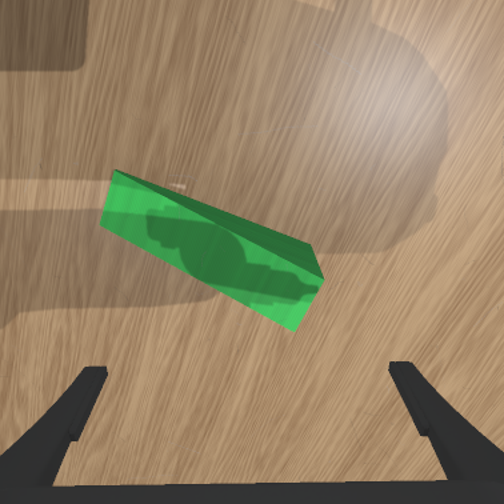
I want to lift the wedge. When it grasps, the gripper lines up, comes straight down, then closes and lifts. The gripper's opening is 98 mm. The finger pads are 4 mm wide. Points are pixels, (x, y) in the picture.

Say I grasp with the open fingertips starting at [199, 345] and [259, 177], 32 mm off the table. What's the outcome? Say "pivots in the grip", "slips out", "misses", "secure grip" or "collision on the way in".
misses
